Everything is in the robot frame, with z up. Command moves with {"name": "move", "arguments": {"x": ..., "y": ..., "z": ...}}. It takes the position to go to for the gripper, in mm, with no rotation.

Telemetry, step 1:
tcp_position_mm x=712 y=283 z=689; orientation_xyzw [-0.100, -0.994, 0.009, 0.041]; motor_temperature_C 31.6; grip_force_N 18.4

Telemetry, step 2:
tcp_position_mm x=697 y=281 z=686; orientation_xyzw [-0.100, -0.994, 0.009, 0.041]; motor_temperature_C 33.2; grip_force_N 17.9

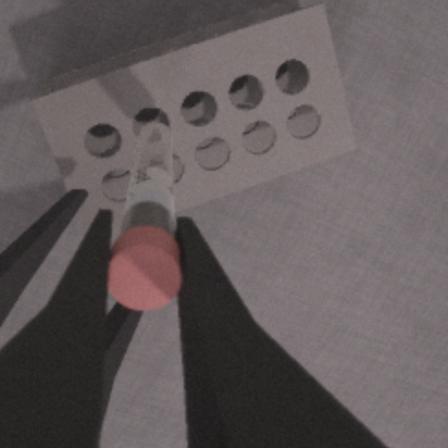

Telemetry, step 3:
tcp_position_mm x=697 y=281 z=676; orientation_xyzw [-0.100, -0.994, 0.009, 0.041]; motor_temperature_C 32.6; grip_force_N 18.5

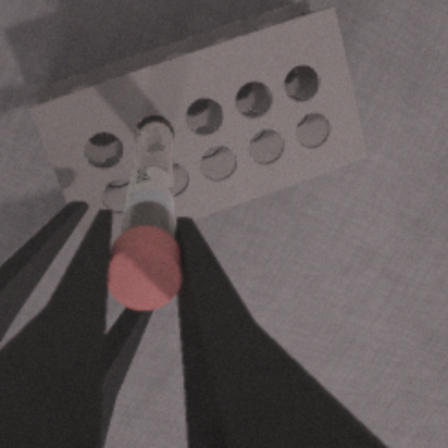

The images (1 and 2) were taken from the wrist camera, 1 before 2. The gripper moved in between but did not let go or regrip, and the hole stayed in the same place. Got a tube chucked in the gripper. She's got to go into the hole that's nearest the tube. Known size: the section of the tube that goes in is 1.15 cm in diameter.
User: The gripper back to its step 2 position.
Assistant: {"name": "move", "arguments": {"x": 697, "y": 281, "z": 686}}

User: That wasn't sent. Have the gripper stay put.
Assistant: {"name": "move", "arguments": {"x": 697, "y": 281, "z": 676}}

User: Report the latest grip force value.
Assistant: 18.5 N
